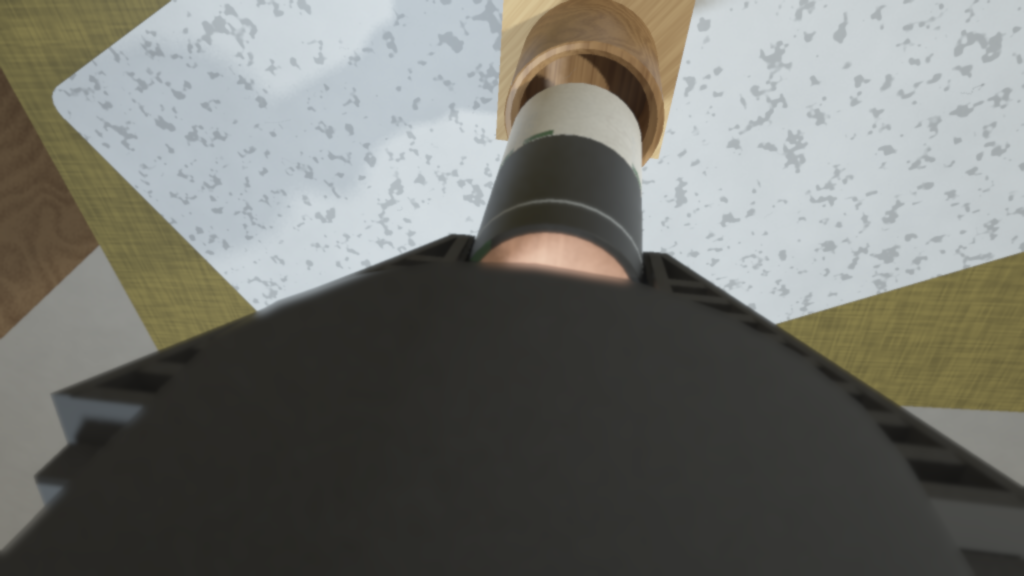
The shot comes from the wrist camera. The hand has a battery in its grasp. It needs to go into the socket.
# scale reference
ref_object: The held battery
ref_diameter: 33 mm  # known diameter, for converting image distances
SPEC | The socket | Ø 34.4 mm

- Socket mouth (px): [583, 122]
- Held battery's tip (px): [575, 145]
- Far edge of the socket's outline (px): [577, 179]
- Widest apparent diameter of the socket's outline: 131 px
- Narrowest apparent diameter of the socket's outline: 122 px
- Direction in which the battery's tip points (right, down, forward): [0.14, -0.63, 0.76]
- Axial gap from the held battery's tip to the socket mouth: 9.7 mm
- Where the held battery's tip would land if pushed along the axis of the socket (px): [576, 128]
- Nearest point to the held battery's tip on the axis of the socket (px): [581, 139]
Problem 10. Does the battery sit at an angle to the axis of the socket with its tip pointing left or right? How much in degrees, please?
Right, 1°
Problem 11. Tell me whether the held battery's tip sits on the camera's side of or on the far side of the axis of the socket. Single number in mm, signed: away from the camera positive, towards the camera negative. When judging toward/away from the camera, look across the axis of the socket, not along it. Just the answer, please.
1.9
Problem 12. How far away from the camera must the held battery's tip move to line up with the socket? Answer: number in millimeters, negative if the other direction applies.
-1.9
